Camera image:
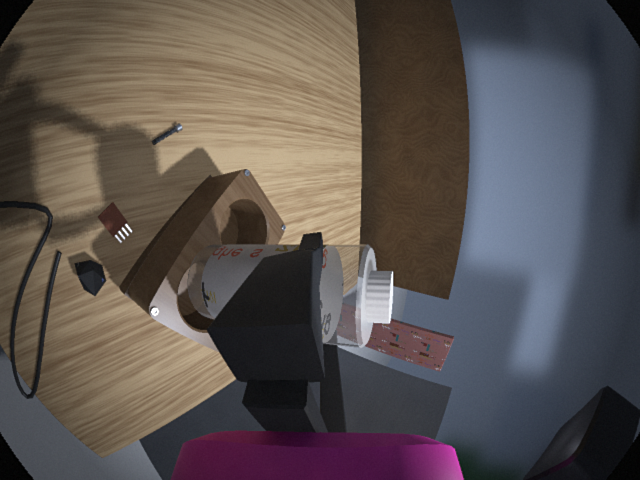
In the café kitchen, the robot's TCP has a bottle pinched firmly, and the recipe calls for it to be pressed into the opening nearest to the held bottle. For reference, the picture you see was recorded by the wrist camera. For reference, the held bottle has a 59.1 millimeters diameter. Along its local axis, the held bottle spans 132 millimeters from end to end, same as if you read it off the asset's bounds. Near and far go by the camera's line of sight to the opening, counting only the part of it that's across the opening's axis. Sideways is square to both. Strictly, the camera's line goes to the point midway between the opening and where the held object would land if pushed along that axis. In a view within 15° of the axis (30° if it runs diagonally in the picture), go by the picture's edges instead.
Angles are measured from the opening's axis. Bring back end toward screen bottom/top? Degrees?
Toward screen bottom, 5°
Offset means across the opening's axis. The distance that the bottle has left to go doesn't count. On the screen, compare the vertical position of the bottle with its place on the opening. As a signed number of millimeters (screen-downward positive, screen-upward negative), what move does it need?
+12.5 mm
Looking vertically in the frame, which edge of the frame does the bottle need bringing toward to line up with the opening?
The bottom edge
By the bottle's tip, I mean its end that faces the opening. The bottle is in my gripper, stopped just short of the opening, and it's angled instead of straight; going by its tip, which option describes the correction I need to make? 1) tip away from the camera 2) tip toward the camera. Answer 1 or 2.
1
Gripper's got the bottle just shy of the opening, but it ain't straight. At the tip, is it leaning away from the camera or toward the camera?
Toward
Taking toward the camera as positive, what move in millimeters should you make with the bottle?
-10.6 mm
